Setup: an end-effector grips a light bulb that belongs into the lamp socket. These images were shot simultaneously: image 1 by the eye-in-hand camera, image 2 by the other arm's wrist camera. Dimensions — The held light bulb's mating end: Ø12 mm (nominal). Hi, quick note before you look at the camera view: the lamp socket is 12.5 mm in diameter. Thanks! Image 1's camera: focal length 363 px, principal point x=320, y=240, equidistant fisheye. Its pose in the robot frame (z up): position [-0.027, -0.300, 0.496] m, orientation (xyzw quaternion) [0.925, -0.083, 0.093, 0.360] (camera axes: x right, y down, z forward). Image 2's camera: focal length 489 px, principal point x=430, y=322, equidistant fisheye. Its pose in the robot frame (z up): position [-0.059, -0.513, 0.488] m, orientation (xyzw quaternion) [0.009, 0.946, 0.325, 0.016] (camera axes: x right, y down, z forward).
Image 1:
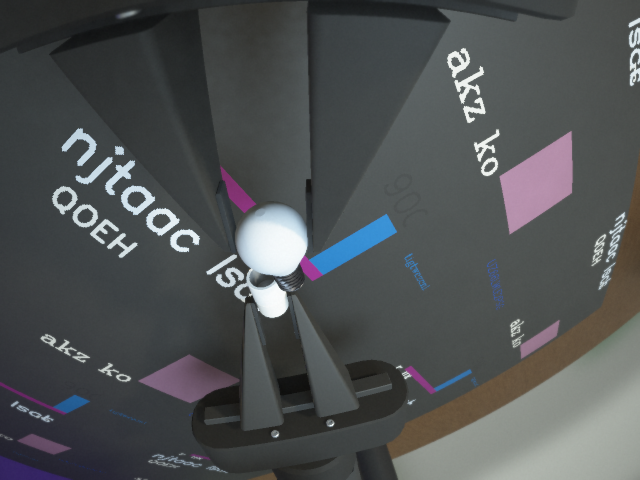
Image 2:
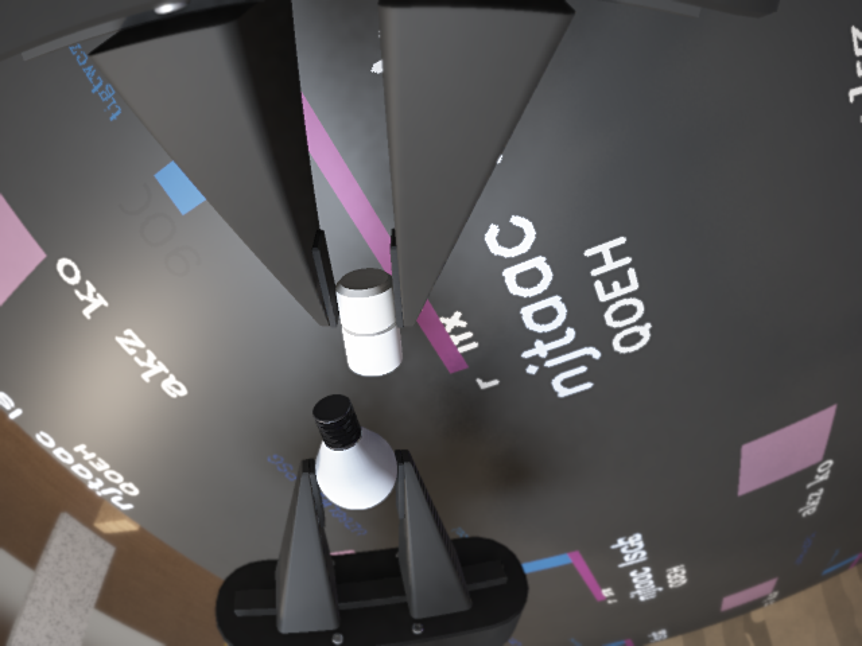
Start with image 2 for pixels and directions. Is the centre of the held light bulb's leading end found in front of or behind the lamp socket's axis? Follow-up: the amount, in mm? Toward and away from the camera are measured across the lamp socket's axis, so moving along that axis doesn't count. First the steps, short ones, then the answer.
Image 2: leading end at x=331, y=407, lamp socket at x=375, y=359
Image 1: leading end at x=291, y=280, lamp socket at x=262, y=275
Let g be the gap along the axis, d the offset away from image 2's camera, and s the offset to the right in image 2
s ≈ -15.0 mm
In image 2 it looks 11.4 mm out along the axis: 0.82 g - 0.58 d - 0.04 s = 11.4
In image 1 it looks -6.1 mm out along the axis: 0.61 g + 0.72 d + 0.33 s = -6.1
Solving: g = 7.5 mm, d = -8.0 mm
So: in front, 8.0 mm

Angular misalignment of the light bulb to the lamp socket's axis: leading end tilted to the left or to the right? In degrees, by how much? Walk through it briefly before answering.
Leading end at x=331, y=407
30 mm back along its center line: x=358, y=473
If it were straight, that would be at x=349, y=476
The difference has a component of 9.8 px to the right
At about 3.09 px/mm, that's 9.8 / 3.09 = 3.2 mm
Its back end leans asin(3.2 / 30) = 6° that way, so its leading end points to the left
So: left, 6°

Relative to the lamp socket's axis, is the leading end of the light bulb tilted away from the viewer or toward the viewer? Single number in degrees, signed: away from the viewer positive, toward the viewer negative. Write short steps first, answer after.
Leading end at x=331, y=407
30 mm back along its center line: x=358, y=473
If it were straight, that would be at x=349, y=476
The difference has a component of 0.5 px away from the viewer
At about 2.29 px/mm, that's 0.5 / 2.29 = 0.2 mm
Its back end leans asin(0.2 / 30) = 0° that way
So: 0
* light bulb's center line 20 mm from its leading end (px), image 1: x=277, y=250
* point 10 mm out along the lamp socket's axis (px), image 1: x=257, y=262
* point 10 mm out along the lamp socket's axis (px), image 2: x=379, y=386
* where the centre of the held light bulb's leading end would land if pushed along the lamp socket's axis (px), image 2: x=326, y=386
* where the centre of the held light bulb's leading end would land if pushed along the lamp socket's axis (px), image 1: x=294, y=290
